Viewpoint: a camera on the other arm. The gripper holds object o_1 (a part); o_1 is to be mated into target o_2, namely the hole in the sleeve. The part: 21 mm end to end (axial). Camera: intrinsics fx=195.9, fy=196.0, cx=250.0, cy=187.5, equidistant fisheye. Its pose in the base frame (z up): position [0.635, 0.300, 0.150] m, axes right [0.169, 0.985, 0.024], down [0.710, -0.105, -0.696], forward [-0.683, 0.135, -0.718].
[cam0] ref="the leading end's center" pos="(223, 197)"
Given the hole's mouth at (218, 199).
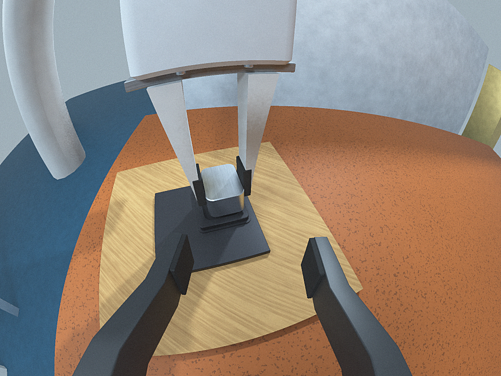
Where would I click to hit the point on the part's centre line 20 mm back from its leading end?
(221, 181)
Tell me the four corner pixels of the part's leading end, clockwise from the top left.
(203, 186), (233, 180), (245, 210), (210, 218)
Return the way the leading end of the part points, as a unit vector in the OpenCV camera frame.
[-0.02, 0.70, 0.72]
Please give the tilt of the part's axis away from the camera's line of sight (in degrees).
42 degrees
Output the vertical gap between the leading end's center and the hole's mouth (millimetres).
4 mm
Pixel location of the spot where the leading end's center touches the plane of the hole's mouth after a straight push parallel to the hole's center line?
(223, 200)
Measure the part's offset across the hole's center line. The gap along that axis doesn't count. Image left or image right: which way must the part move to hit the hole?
Image left
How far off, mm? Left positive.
-4 mm
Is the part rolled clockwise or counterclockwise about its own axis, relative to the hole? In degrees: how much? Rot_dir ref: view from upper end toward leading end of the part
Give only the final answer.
0 degrees
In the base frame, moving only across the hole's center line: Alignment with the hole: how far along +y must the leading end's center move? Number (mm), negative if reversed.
-4
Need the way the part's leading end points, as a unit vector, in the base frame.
[0.00, 0.00, -1.00]
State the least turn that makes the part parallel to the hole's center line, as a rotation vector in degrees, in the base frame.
[0, 0, 0]
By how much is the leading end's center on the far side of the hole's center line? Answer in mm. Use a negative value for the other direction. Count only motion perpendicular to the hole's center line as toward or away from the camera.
-1
